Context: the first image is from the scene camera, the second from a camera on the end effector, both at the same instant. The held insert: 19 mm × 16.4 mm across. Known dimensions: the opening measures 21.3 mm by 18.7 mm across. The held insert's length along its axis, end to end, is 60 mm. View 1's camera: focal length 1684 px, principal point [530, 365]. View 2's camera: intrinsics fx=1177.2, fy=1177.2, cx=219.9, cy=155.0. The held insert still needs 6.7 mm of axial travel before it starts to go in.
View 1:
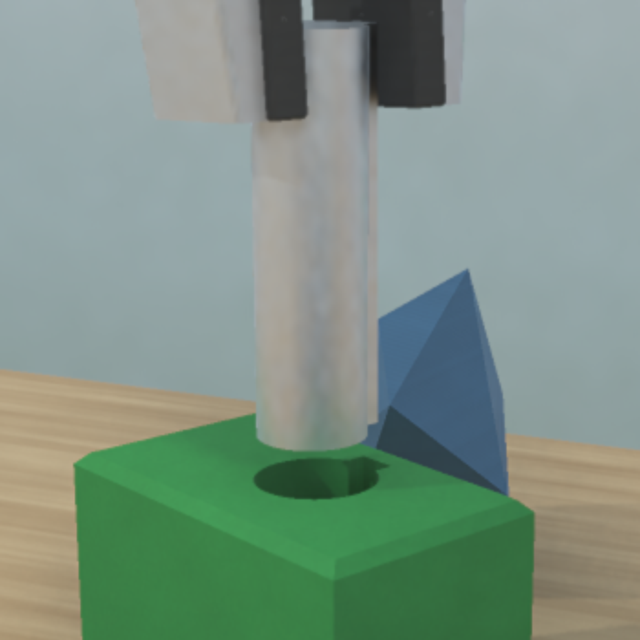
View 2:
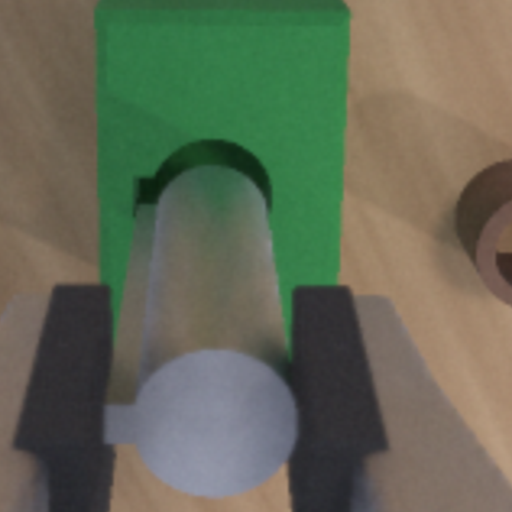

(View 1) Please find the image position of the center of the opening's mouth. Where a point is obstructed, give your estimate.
[316, 478]
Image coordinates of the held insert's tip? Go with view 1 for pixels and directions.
[312, 433]
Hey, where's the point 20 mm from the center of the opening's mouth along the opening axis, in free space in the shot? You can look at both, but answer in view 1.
[315, 348]
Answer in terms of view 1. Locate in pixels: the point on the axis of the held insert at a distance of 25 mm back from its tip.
[310, 268]
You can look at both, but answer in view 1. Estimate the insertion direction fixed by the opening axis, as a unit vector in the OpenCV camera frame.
[-0.03, 0.96, 0.27]
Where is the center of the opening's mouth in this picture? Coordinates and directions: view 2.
[211, 197]
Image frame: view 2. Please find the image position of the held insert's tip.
[211, 218]
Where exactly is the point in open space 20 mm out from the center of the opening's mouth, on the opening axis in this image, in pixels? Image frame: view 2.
[212, 245]
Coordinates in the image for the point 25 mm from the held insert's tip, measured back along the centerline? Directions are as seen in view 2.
[212, 285]
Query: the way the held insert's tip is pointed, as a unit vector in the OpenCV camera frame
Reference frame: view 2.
[-0.01, -0.29, 0.96]
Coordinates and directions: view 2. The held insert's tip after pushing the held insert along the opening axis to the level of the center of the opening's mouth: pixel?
[211, 203]
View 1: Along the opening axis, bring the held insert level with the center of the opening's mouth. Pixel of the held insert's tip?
[312, 476]
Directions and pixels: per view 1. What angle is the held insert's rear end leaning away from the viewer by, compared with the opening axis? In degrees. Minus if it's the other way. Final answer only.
0
